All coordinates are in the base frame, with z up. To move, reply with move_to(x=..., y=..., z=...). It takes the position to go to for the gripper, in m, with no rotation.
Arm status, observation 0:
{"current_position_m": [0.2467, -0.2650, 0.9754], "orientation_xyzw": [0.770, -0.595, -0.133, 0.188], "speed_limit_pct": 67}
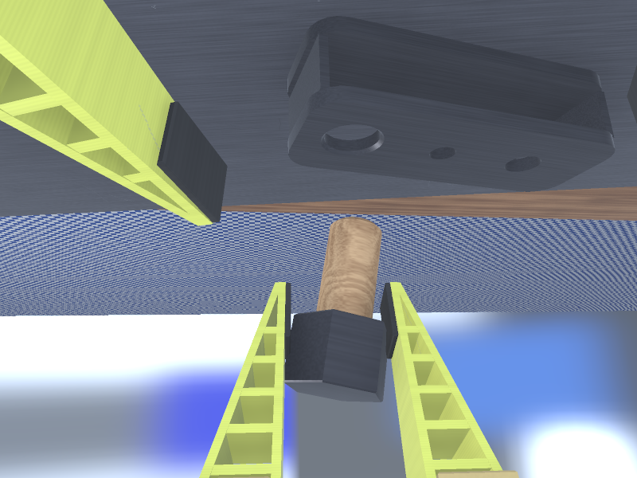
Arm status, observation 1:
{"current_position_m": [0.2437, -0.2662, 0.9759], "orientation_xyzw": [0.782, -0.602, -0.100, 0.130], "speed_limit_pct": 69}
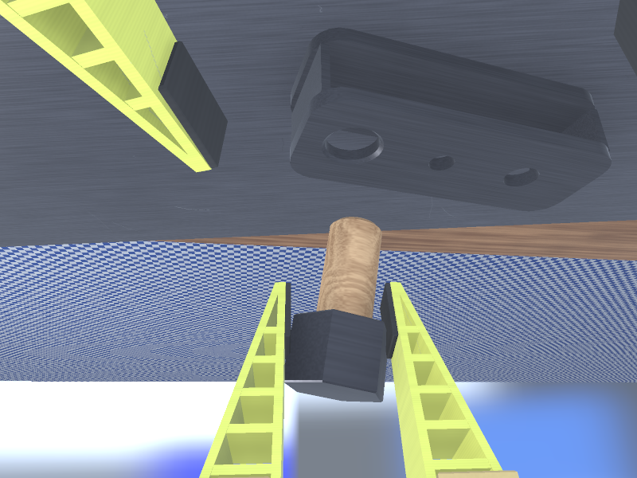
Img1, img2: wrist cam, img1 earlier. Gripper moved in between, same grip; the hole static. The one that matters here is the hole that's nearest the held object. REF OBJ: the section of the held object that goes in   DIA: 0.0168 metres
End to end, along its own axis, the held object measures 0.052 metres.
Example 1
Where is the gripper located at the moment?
[0.2437, -0.2662, 0.9759]
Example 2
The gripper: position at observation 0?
[0.2467, -0.2650, 0.9754]
